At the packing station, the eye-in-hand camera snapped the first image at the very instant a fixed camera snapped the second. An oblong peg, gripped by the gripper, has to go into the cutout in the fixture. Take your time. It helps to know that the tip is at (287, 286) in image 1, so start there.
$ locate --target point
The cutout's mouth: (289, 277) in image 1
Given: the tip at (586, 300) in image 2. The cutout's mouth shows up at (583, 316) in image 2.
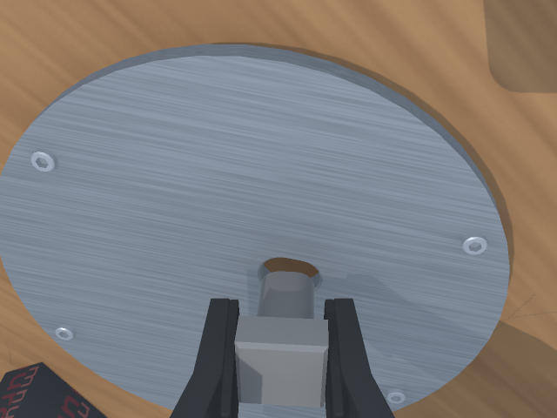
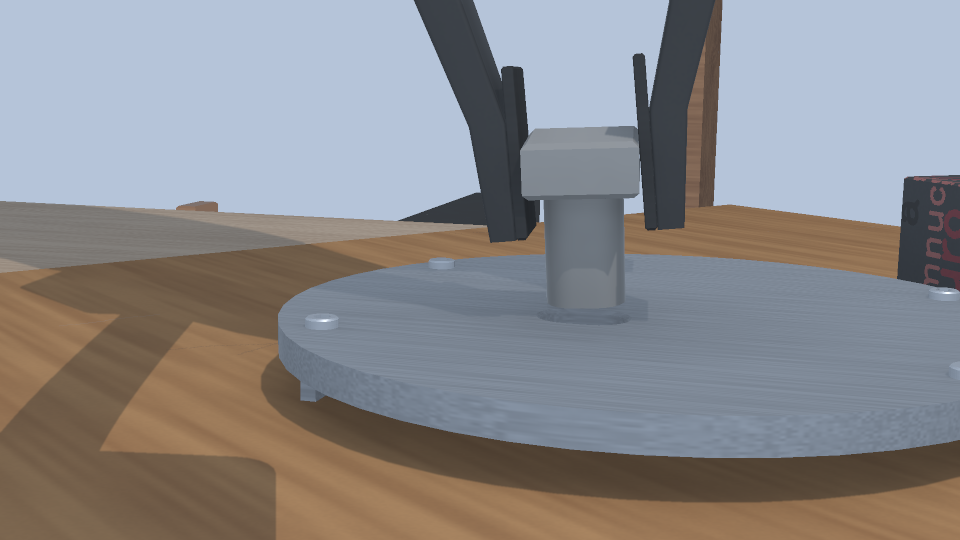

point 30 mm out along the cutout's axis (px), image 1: (277, 367)
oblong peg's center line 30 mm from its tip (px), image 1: (281, 372)
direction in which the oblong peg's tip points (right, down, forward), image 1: [0.07, -0.56, 0.83]
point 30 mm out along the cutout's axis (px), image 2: (587, 159)
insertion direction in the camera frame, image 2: [-0.01, 0.98, 0.17]
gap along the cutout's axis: 3.0 mm
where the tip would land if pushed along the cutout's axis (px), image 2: (585, 315)
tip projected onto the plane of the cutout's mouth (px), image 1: (288, 279)
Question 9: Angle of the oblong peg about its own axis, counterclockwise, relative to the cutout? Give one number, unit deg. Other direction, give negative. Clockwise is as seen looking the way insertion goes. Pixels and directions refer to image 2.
9
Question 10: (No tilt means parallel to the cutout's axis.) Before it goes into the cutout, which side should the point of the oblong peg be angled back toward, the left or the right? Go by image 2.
It should be angled back toward the left.
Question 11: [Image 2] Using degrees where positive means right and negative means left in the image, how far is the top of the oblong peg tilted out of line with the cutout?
-3°
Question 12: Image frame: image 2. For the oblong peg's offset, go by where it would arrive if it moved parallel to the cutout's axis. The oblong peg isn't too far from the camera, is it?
Yes, it is.
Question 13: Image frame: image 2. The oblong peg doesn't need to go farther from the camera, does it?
No, it doesn't.
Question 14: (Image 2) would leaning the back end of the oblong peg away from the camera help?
yes
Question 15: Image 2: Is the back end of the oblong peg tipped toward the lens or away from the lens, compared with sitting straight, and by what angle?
Toward the lens, 5°
